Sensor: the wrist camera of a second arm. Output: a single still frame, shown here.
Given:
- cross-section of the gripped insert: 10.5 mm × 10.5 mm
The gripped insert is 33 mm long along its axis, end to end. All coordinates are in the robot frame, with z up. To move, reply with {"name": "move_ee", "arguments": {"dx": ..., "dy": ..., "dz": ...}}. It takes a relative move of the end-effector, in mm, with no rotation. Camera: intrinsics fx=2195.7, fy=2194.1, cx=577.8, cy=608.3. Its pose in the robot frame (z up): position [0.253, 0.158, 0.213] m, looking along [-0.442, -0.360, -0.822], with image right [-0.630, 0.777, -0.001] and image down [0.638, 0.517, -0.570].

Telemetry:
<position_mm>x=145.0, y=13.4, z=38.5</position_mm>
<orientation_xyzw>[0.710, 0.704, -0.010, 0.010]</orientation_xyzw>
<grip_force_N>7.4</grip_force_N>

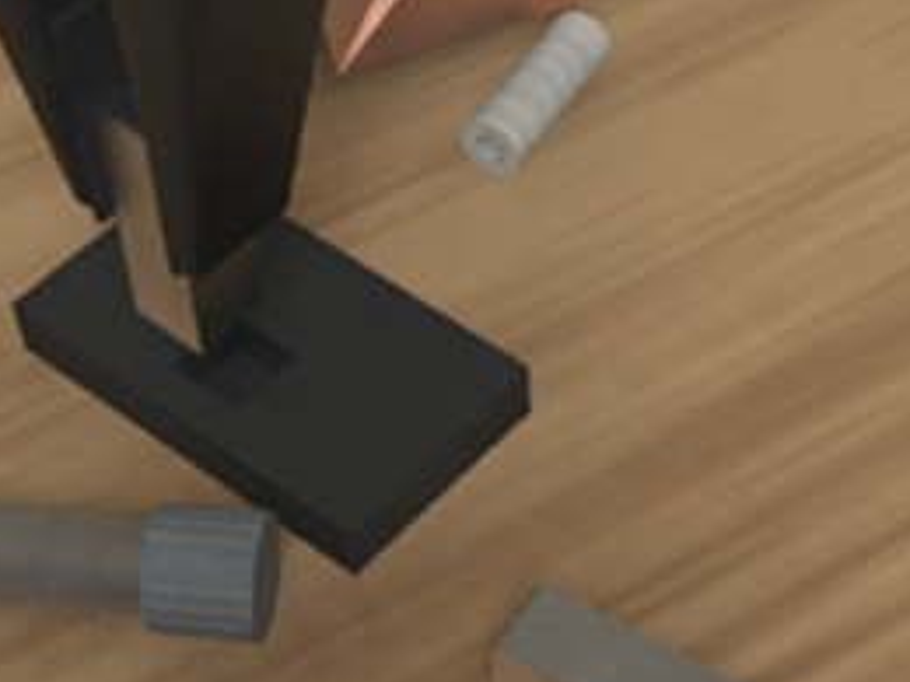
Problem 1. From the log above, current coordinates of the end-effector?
x=145.0, y=13.4, z=38.5
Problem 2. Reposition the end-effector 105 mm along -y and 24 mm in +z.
{"name": "move_ee", "arguments": {"dx": 0.0, "dy": -105.0, "dz": 24.0}}
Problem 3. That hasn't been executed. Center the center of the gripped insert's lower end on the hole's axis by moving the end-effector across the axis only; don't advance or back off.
{"name": "move_ee", "arguments": {"dx": -4.2, "dy": -1.3, "dz": 0.0}}
